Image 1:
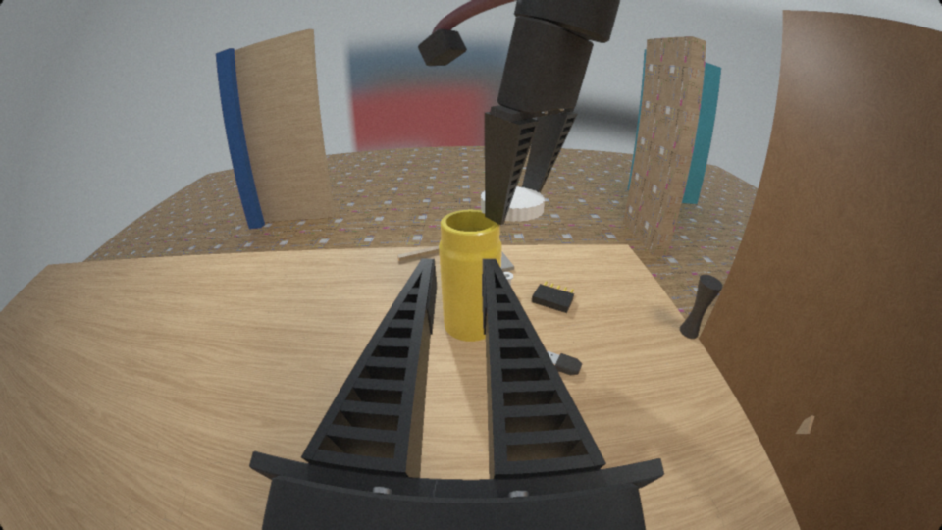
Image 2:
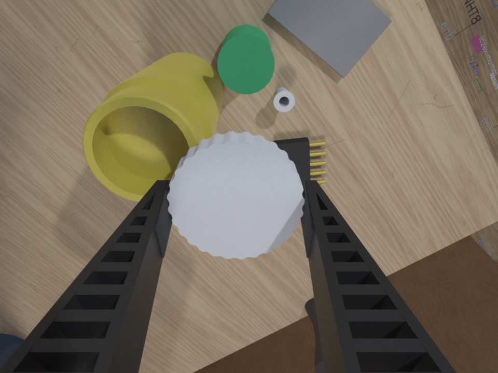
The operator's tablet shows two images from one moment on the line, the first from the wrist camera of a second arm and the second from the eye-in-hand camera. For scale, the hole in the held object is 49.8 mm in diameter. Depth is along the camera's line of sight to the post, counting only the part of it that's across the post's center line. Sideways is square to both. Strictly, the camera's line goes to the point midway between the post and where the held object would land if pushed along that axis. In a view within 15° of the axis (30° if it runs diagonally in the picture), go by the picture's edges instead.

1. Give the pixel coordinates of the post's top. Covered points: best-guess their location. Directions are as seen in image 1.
(470, 220)

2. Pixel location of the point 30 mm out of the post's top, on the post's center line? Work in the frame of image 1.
(470, 185)

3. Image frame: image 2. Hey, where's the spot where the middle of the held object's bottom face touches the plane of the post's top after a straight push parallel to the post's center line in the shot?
(236, 190)

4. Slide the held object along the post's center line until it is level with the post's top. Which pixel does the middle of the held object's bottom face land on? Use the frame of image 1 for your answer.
(511, 210)

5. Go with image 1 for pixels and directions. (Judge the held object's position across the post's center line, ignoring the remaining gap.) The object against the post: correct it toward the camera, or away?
toward the camera

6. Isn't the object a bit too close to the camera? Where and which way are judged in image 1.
No

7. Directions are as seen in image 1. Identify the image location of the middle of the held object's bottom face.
(512, 208)

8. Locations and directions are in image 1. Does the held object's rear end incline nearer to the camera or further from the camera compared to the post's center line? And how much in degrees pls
1 deg further

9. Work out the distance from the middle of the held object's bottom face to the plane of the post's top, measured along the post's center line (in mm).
1.9

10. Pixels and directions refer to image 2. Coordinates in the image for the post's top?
(141, 154)

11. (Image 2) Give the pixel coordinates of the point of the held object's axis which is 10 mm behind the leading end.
(236, 204)

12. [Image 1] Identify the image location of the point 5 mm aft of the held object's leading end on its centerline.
(512, 203)

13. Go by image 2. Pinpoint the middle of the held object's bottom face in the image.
(236, 192)

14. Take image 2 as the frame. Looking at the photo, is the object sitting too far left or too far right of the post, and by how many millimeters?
Too far right, 42.5 mm

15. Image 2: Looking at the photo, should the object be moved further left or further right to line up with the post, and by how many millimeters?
Further left, 42.5 mm
